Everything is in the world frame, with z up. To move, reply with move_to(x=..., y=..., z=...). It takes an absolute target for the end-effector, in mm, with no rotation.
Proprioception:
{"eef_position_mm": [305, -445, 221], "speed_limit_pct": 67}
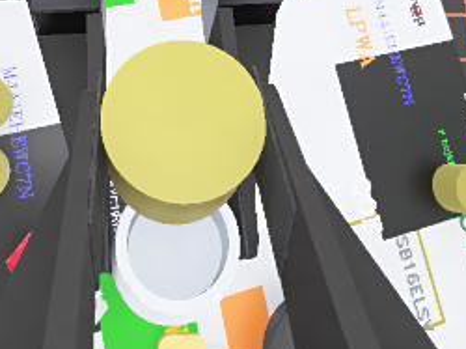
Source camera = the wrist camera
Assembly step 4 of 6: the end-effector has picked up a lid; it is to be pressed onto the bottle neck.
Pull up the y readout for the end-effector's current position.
-445

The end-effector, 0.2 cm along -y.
move_to(x=305, y=-447, z=221)

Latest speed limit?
67%
